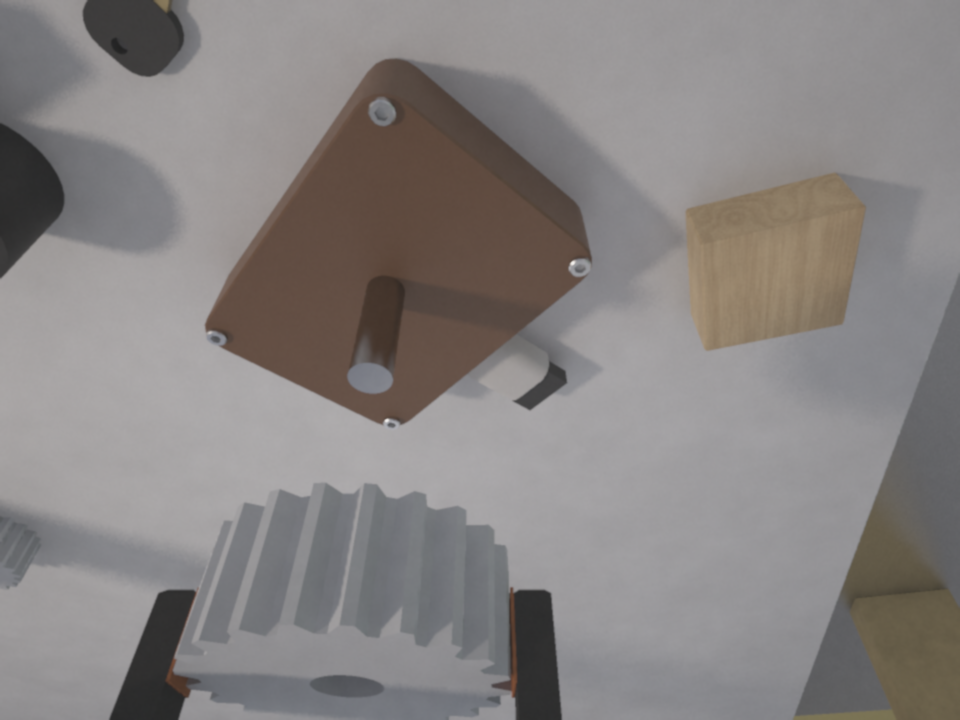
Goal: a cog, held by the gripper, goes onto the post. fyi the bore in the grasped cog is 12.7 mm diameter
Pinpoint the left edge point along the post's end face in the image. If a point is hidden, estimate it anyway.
(347, 375)
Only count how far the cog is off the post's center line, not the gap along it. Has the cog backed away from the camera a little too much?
No
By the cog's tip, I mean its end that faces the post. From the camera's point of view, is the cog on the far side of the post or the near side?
The near side
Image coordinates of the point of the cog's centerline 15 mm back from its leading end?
(354, 639)
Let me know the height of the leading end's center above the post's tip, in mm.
51.2 mm
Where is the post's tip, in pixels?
(370, 378)
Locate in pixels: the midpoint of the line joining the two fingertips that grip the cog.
(359, 597)
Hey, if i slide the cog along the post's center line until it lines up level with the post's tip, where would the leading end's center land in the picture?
(393, 372)
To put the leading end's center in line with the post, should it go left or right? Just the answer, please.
left
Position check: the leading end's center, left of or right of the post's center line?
right
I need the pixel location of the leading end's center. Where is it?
(366, 560)
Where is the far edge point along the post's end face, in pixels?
(368, 393)
